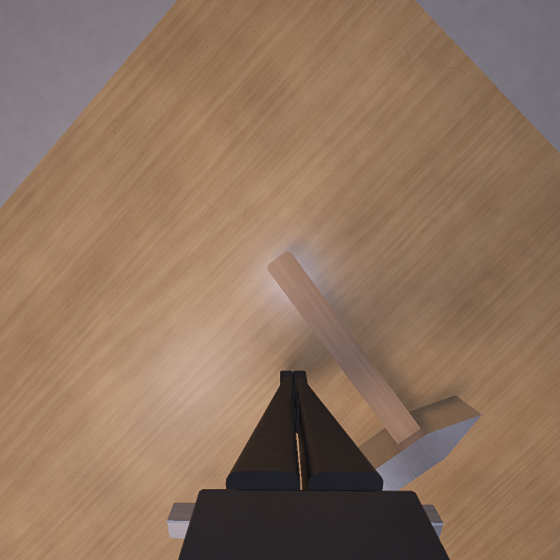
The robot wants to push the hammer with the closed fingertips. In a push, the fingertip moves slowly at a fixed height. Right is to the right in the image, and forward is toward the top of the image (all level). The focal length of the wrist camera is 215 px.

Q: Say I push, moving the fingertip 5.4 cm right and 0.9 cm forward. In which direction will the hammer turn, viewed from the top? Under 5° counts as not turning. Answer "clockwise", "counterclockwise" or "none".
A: clockwise
